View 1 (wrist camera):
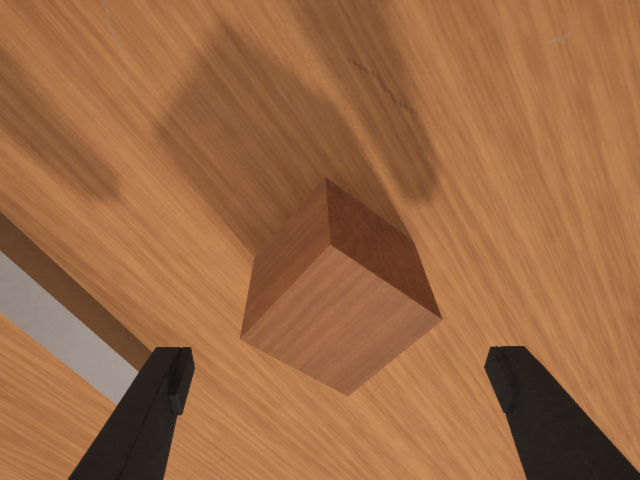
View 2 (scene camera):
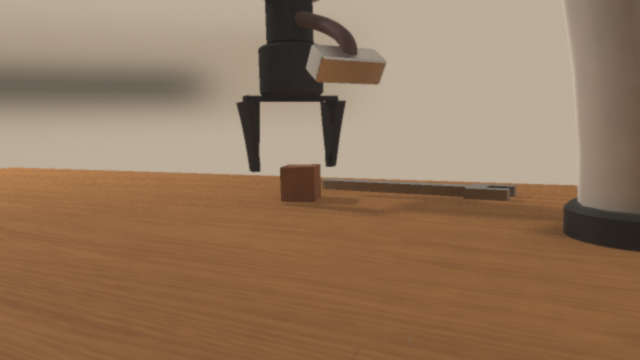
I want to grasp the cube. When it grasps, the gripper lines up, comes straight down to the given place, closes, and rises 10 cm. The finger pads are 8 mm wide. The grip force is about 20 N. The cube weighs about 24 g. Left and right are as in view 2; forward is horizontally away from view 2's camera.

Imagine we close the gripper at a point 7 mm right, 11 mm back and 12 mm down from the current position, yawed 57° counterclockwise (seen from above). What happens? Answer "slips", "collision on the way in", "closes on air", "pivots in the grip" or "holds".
holds
